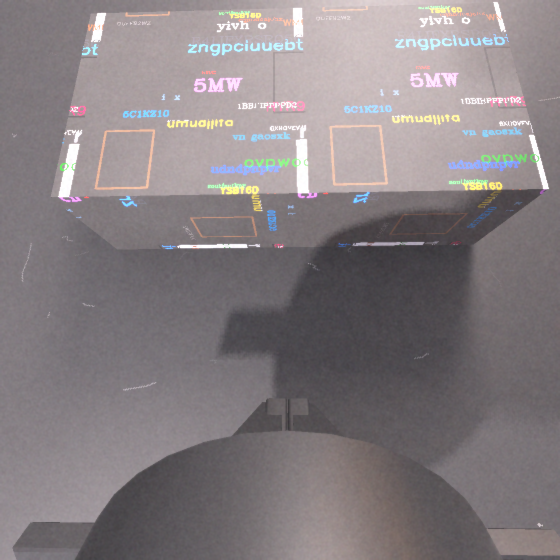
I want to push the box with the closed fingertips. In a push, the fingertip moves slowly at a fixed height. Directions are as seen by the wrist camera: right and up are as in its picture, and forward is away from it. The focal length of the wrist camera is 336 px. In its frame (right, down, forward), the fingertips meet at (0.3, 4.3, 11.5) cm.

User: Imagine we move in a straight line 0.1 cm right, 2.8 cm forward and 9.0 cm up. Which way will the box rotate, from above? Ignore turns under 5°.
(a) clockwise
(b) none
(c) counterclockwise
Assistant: b

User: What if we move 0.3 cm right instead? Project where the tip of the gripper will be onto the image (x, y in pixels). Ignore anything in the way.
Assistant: (296, 406)
